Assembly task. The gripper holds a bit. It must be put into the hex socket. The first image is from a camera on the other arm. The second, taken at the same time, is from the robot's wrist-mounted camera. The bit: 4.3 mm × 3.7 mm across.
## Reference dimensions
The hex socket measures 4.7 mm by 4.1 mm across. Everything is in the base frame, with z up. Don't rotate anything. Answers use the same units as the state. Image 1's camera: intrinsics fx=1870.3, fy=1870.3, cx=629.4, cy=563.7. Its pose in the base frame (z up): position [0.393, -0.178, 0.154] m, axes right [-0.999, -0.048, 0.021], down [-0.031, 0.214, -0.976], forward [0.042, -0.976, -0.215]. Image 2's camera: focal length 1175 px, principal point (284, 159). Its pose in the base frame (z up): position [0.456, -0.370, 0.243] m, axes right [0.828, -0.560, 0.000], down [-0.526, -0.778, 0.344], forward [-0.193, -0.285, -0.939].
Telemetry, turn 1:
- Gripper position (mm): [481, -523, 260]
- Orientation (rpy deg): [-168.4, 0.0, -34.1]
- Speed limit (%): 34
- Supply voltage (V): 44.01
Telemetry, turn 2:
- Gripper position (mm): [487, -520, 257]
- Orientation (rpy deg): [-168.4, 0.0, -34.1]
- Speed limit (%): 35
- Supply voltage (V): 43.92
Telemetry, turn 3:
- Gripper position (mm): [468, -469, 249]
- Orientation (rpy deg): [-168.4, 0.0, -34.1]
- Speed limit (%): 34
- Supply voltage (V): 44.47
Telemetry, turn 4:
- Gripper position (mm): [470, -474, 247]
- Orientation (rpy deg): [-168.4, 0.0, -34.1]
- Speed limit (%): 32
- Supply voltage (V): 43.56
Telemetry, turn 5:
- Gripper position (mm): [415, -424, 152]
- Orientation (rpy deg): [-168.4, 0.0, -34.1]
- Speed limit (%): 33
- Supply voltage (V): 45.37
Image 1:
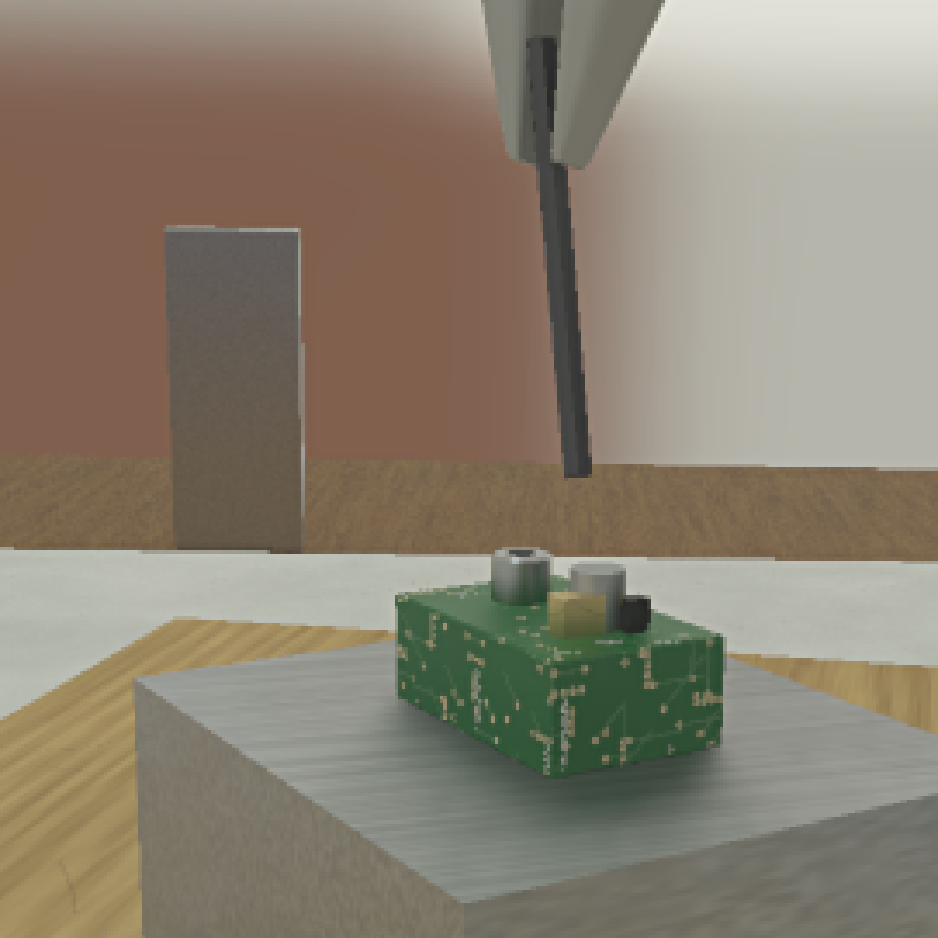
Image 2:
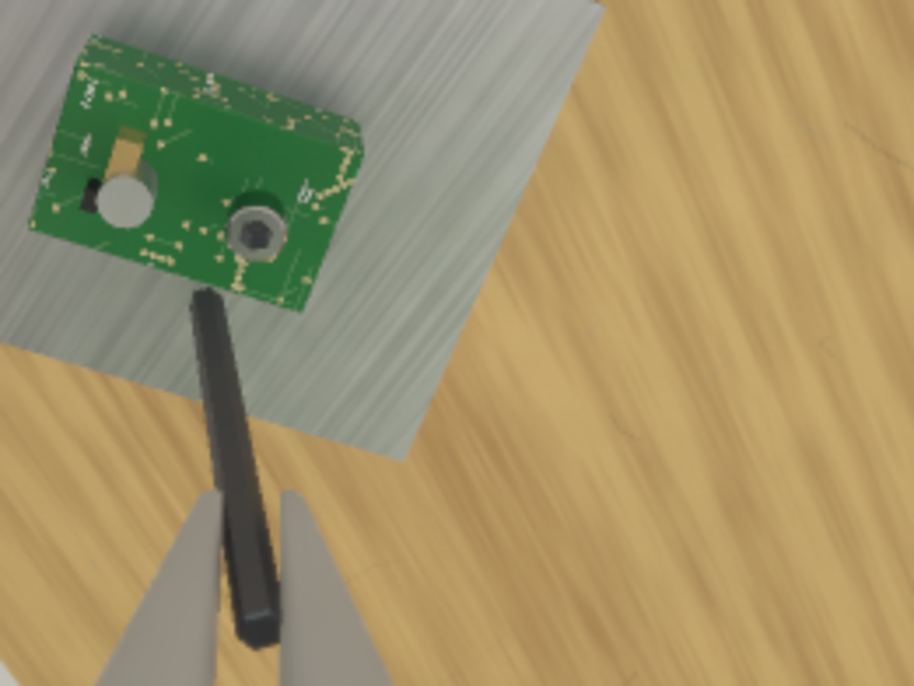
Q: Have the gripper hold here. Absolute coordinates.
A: [415, -424, 152]
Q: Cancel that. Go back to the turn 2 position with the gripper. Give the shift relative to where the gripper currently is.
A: [72, -96, 105]
